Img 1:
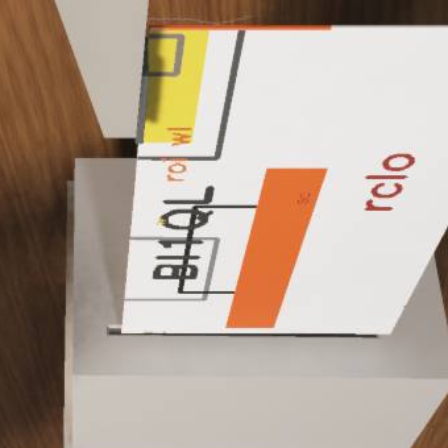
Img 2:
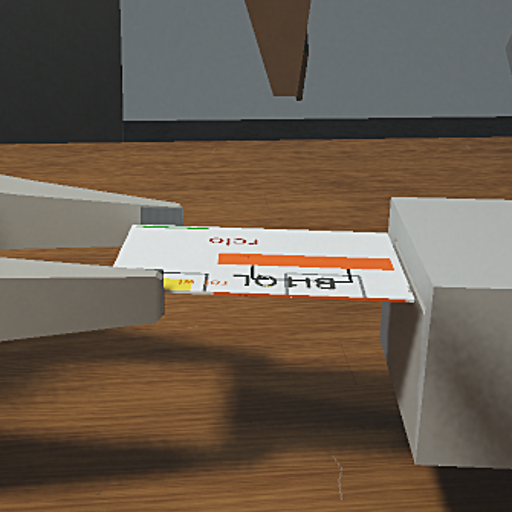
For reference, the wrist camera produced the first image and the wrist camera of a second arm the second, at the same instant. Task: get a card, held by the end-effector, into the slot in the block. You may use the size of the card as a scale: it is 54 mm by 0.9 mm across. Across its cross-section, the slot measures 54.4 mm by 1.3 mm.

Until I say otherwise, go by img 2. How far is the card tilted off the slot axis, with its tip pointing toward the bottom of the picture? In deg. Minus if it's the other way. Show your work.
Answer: Tip at [400, 264]
50 mm back along its center line: [235, 258]
If it were straight, that would be at [235, 259]
The difference has a component of 1.0 px toward the top of the picture
At about 3.26 px/mm, that's 1.0 / 3.26 = 0.3 mm
Its rear end leans asin(0.3 / 50) = 0° that way
So: 0
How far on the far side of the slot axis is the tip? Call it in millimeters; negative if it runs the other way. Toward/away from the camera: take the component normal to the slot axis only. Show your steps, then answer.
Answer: Img 2: tip at [400, 264], slot at [408, 271]
Img 1: tip at [255, 332], slot at [243, 331]
Let g be the gap along the axis, d the offset away from img 2's camera, and s the offset downward in img 2
s ≈ -2.1 mm
In img 2 it looks 2.5 mm out along the axis: 0.98 g + 0.18 d = 2.5
In img 1 it looks 2.4 mm across the axis (right is positive): 0.77 d - 0.64 s = 2.4
Solving: g = 2.3 mm, d = 1.4 mm
So: 1.4
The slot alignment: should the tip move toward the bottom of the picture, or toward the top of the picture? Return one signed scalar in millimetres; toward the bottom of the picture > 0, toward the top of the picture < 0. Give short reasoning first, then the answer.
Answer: Tip at [400, 264], slot at [408, 271]
Gap along the axis ≈ 2.3 mm
Pushed straight in, it lands at [407, 264]
Its miss has a component of 6.9 px toward the top of the picture
Scale that way ≈ 3.31 px/mm
Offset = 6.9 / 3.31 = 2.1 mm
So: 2.1
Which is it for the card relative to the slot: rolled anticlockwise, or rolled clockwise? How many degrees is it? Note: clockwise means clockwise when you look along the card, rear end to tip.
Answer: Anticlockwise, 1°
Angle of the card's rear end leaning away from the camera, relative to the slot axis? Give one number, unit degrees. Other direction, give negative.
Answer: 0
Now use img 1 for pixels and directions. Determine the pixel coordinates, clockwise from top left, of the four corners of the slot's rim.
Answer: [114, 327], [372, 329], [372, 335], [114, 332]
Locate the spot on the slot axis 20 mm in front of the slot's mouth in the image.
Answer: [257, 279]
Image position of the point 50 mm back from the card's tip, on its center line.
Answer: [301, 185]
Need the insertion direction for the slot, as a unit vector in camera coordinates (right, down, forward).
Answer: [0.00, 0.51, 0.86]
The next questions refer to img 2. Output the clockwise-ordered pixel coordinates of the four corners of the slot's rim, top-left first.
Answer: [395, 238], [424, 306], [423, 311], [395, 242]
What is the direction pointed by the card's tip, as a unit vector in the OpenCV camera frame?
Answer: [1.00, 0.03, -0.05]
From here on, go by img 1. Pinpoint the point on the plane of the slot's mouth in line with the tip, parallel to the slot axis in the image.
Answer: [254, 337]
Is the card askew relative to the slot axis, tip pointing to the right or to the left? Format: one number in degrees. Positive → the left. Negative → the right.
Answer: 0
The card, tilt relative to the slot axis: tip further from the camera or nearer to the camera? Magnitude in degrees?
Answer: 0°
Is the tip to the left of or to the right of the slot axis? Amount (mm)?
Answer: Right, 2.4 mm
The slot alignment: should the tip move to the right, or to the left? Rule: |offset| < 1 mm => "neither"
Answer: Left
